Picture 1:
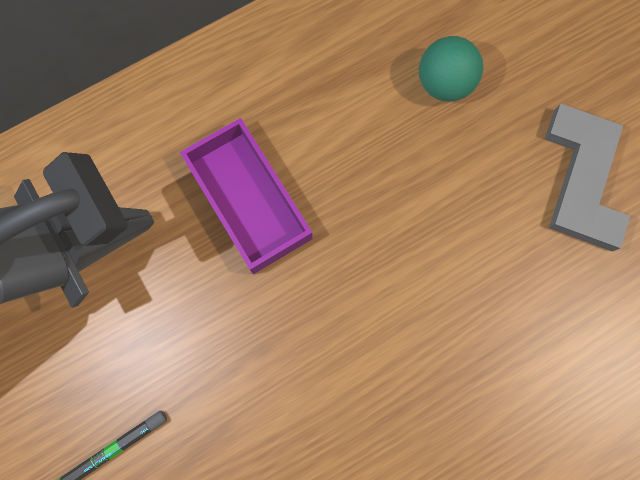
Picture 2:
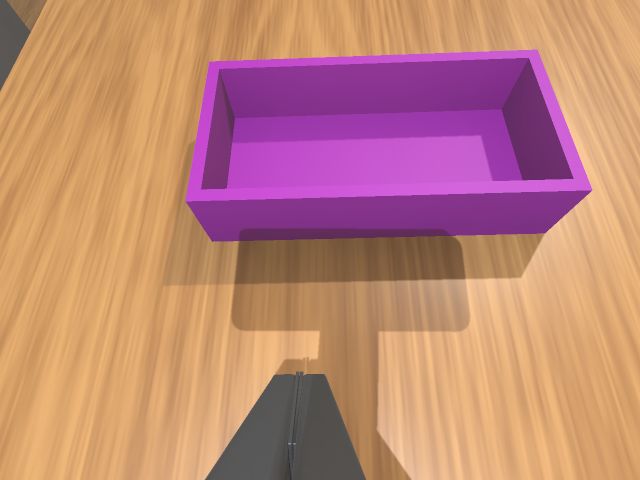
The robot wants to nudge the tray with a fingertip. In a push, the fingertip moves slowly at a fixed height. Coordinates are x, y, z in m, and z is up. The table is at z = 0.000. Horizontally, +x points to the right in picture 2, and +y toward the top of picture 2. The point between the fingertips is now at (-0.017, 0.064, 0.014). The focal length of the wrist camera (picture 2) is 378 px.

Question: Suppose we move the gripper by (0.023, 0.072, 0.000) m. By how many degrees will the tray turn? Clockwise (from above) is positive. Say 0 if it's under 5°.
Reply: 0
